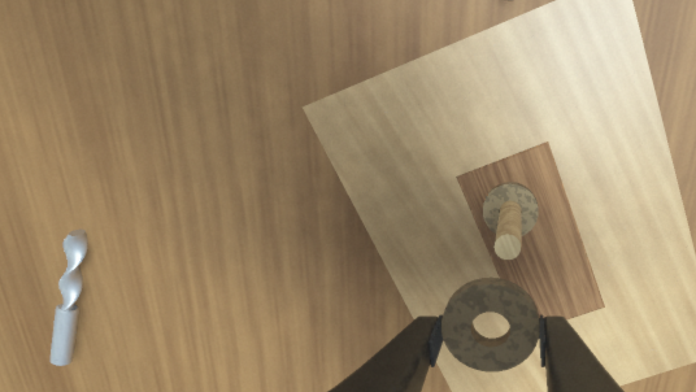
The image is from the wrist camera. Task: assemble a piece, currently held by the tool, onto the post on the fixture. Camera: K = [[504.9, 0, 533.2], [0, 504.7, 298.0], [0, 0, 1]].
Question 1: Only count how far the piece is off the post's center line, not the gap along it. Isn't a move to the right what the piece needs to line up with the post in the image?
Yes
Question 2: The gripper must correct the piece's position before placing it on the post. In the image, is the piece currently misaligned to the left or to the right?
To the left
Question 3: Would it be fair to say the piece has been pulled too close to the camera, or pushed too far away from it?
pushed
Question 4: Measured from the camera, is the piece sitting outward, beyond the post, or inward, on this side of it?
Outward
